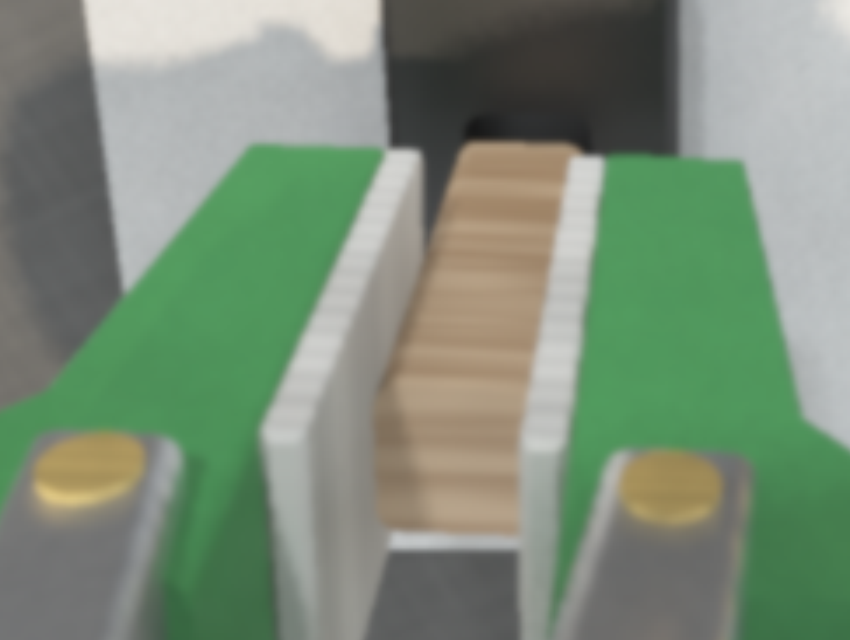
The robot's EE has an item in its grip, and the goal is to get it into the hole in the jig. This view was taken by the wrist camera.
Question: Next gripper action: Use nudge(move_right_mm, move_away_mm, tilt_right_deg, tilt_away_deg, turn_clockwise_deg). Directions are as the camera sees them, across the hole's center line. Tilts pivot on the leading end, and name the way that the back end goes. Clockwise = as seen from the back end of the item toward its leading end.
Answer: nudge(0.0, 0.3, 0, 0, -2)

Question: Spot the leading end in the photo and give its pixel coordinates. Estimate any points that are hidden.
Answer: (522, 201)

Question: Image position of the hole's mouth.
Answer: (528, 173)

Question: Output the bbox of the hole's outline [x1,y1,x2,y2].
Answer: [461, 114, 593, 231]

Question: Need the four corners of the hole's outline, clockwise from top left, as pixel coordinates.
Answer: (461, 114), (591, 114), (593, 231), (467, 231)

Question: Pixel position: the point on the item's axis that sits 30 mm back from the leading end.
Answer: (475, 396)

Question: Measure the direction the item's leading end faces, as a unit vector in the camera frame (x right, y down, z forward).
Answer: [0.01, -0.32, 0.95]

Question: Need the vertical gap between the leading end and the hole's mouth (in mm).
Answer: 6 mm

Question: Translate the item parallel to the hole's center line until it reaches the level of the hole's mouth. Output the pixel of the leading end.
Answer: (529, 170)

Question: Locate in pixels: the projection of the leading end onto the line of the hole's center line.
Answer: (521, 204)

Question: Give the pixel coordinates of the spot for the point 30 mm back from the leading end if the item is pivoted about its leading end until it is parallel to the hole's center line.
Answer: (475, 399)

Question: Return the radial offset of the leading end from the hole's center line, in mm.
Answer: 0 mm
